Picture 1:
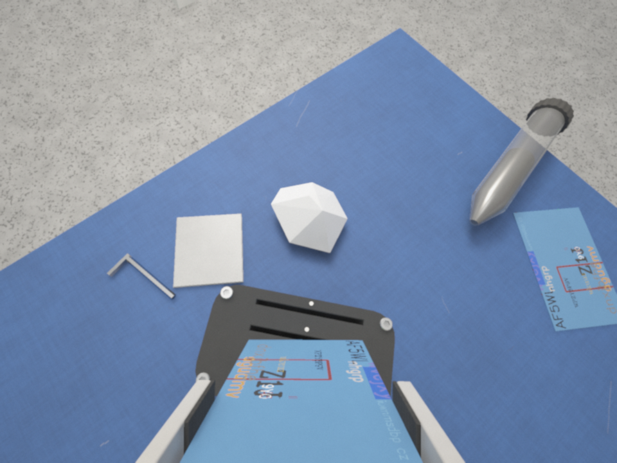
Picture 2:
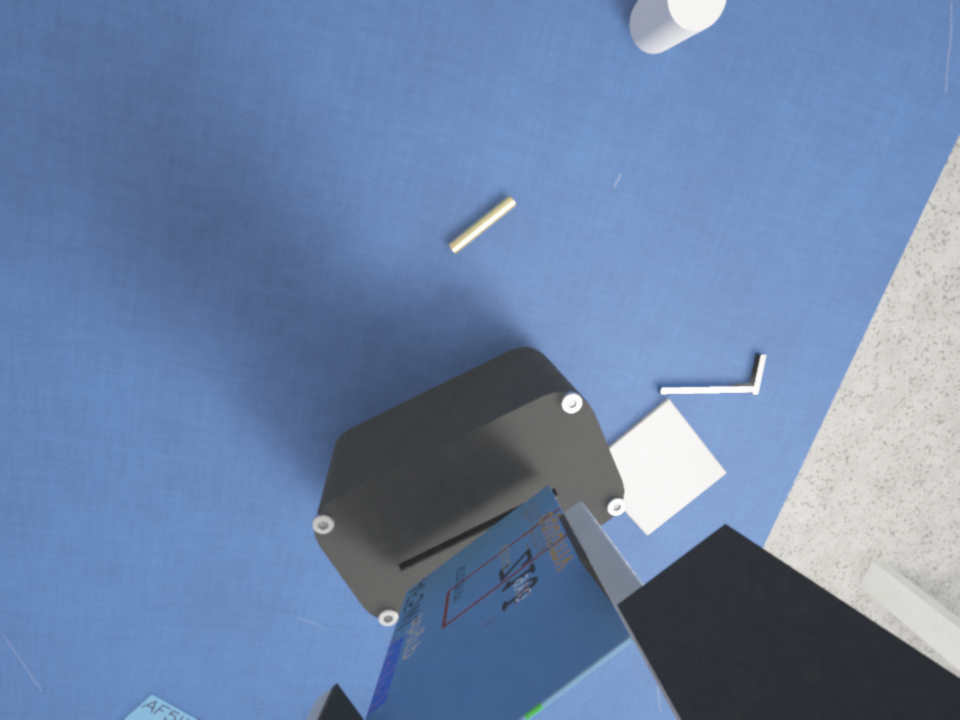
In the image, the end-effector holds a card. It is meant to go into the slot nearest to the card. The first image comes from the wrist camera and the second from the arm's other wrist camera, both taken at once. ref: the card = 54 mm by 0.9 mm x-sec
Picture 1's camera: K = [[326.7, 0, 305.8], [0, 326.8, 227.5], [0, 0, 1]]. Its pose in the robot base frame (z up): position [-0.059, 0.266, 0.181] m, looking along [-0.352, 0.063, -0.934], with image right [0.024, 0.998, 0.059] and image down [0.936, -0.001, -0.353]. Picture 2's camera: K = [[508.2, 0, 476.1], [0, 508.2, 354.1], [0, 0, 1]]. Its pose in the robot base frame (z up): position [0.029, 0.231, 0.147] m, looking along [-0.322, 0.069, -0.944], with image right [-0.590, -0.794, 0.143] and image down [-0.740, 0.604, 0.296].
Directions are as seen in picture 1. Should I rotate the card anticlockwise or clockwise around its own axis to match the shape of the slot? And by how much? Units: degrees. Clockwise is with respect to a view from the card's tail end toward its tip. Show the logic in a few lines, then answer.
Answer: Across its tip, its midline runs from (251, 340) to (359, 341)
Matched to the slot, that would run from (252, 330) to (358, 351)
So it's rolled about 11° anticlockwise
Answer: 11° clockwise
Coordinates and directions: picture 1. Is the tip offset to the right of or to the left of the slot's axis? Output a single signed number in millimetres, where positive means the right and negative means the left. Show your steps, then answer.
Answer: Tip at (305, 340), slot at (305, 338)
Gap along the axis ≈ 5.8 mm
Pushed straight in, it lands at (304, 341)
Its miss has a component of 0.3 px to the left
Scale that way ≈ 2.02 px/mm
Offset = 0.3 / 2.02 = 0.1 mm
Answer: -0.1
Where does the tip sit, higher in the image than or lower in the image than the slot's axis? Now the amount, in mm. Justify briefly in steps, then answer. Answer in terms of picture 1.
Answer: Tip at (305, 340), slot at (305, 338)
Gap along the axis ≈ 5.8 mm
Pushed straight in, it lands at (304, 341)
Its miss has a component of 2.6 px toward the bottom of the picture
Scale that way ≈ 2.14 px/mm
Offset = 2.6 / 2.14 = 1.2 mm
Answer: 1.2 mm lower
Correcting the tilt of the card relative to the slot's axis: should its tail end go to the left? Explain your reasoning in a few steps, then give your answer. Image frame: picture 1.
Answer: Tip at (305, 340)
50 mm back along its center line: (303, 391)
If it were straight, that would be at (313, 336)
The difference has a component of 9.6 px to the left
At about 3.03 px/mm, that's 9.6 / 3.03 = 3.2 mm
Its tail end leans asin(3.2 / 50) = 4° that way, so its tip points to the right
Answer: no
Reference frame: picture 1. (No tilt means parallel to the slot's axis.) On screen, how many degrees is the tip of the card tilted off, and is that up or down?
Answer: 20°, up
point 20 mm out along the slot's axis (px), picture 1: (307, 336)
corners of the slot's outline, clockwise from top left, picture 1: (250, 325), (360, 346), (360, 352), (249, 330)
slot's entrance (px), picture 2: (477, 529)
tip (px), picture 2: (478, 538)
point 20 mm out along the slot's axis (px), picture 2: (487, 574)
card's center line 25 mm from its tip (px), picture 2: (477, 572)
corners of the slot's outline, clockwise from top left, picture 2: (397, 565), (554, 488), (557, 494), (400, 571)
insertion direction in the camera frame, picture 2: [-0.14, -0.30, 0.94]
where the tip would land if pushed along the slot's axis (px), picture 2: (475, 527)
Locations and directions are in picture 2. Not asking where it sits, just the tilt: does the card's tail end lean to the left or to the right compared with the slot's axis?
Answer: left
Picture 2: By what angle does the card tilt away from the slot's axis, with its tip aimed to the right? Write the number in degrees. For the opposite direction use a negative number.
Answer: +5
